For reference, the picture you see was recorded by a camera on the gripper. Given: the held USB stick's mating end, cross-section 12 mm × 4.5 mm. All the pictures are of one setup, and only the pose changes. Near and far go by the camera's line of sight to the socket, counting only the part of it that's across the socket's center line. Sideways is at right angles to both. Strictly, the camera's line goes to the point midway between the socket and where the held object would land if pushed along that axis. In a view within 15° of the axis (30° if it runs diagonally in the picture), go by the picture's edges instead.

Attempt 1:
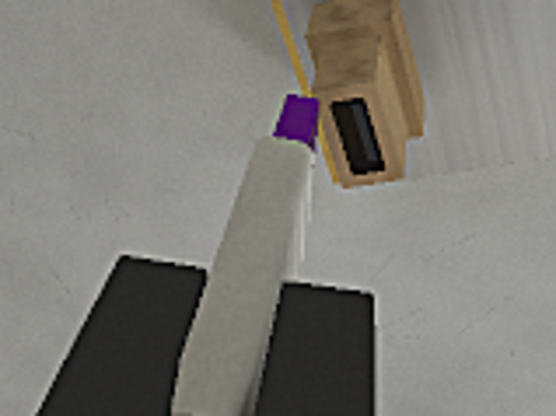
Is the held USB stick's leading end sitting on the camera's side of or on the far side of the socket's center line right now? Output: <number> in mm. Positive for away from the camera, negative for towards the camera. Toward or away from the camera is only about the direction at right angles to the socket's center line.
-1

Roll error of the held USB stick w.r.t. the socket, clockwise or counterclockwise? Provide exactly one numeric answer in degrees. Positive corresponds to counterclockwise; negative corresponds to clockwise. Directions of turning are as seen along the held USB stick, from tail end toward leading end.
-21

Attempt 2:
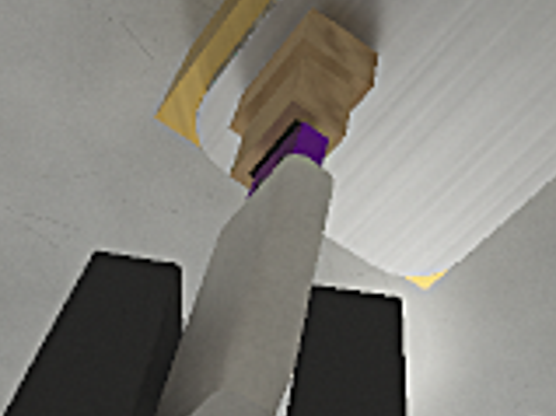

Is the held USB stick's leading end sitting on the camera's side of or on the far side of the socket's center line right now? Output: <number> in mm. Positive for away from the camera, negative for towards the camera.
-2

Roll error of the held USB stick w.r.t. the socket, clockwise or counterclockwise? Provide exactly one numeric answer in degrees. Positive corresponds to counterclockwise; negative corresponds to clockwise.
-1

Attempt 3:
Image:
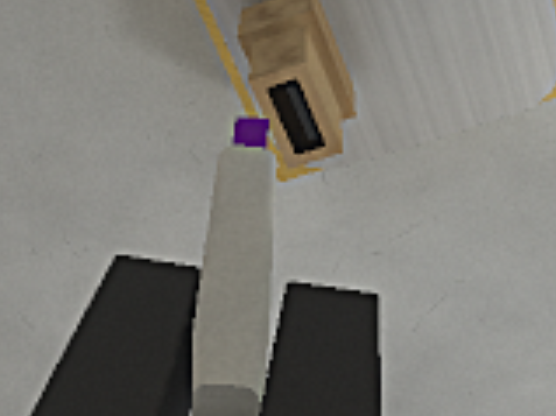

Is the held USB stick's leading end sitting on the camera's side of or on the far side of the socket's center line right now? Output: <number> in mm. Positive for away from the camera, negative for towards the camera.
-1

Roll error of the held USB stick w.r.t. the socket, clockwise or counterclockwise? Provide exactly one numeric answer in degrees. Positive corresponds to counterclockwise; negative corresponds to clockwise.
-25

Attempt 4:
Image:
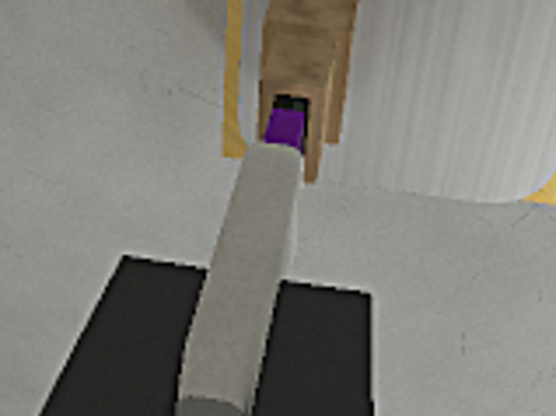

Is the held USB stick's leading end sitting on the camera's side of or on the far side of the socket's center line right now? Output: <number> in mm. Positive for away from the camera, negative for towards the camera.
0

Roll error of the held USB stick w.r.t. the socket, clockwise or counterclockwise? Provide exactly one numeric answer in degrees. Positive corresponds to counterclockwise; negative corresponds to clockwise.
0

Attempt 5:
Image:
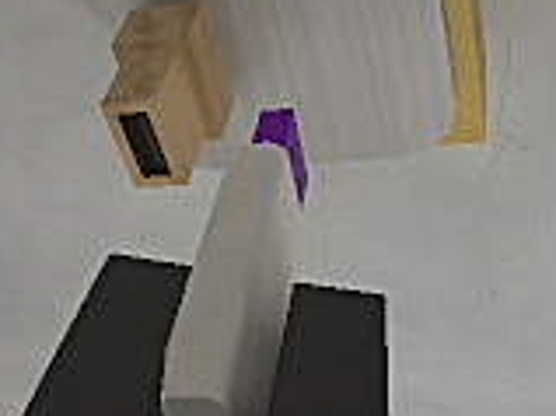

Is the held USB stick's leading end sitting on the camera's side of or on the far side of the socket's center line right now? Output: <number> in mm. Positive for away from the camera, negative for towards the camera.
-14

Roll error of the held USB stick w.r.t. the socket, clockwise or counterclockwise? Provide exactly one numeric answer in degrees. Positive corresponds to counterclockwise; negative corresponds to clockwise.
-2

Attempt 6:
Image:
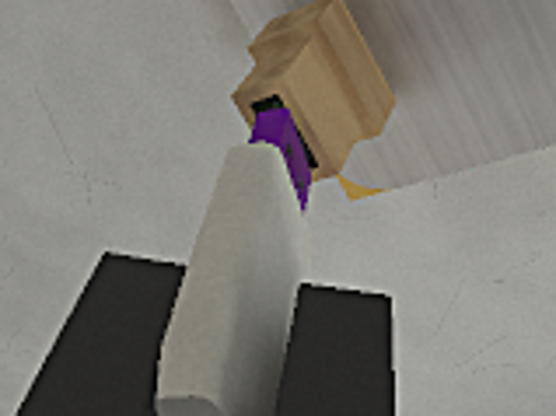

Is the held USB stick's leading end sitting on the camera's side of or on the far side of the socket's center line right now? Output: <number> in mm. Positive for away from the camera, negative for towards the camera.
-1

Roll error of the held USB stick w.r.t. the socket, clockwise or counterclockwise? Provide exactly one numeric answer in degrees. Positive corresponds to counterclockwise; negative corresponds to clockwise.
-15

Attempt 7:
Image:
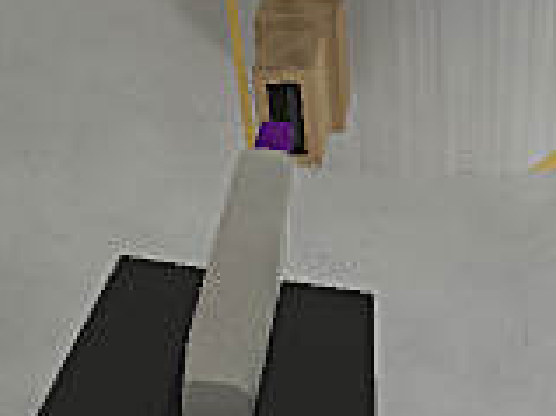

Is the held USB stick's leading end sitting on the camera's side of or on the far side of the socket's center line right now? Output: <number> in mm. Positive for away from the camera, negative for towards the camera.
0

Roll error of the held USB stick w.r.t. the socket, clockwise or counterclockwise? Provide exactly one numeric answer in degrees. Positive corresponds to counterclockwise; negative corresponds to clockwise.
-10
